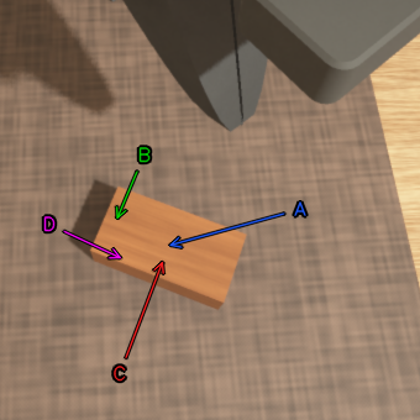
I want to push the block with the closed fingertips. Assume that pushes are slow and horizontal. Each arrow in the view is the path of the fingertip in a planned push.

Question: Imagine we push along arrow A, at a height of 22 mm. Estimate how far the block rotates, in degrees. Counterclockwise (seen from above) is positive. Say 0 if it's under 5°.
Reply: -21
